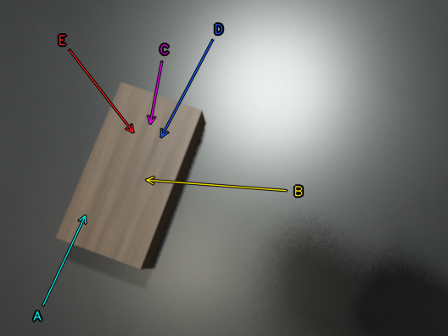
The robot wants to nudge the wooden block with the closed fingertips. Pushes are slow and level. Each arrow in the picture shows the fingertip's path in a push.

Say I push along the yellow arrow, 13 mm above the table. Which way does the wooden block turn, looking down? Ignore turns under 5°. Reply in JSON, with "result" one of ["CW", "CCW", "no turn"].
{"result": "no turn"}
